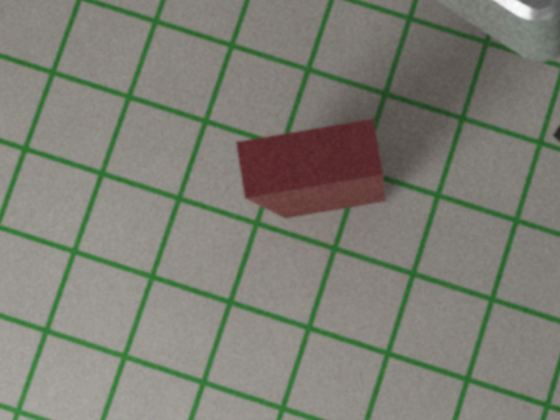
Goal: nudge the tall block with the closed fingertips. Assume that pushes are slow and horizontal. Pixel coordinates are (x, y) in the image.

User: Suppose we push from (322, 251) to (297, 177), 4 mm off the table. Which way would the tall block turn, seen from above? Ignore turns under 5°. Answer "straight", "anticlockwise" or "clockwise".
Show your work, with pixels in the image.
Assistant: In the image, it goes mostly up.
The center of mass is at (322, 176). Projected to the push's height, it's at (331, 188).
The push's line passes left of the center of mass.
Pushing up, left of the center of mass, turns it clockwise.
Answer: clockwise
